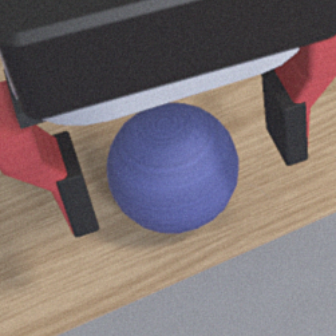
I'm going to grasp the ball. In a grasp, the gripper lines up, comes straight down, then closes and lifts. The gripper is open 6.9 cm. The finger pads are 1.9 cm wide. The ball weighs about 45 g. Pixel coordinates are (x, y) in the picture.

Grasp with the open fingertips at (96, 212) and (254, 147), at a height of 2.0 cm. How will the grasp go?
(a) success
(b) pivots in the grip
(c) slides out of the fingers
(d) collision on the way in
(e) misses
a
